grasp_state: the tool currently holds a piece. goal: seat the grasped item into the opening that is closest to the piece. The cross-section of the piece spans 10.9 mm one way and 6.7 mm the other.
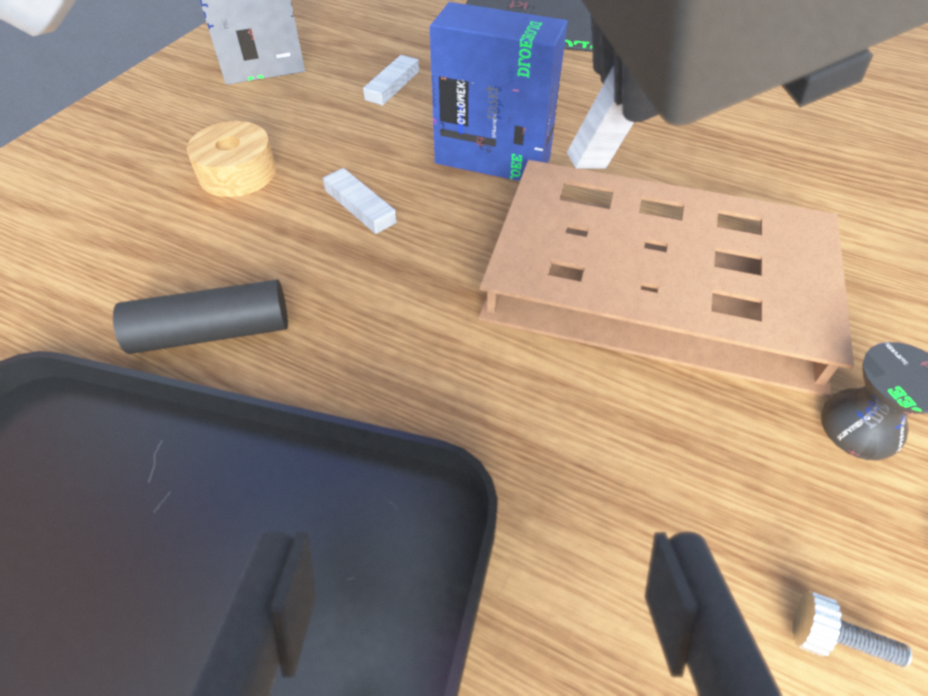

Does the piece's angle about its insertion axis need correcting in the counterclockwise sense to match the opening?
No.
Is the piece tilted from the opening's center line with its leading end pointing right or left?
Left
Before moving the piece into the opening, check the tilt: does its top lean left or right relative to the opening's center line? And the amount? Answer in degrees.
Right, 17 degrees
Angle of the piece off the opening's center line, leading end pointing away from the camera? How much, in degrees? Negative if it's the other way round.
0
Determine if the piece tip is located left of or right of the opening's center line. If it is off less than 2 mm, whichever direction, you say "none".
none
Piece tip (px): (585, 161)
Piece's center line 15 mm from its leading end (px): (609, 120)
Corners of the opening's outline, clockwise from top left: (552, 260), (584, 266), (580, 281), (547, 274)
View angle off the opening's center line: 46 degrees
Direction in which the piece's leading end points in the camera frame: [-0.29, 0.54, 0.79]
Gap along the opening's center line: 46 mm
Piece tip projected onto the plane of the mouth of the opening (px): (565, 270)
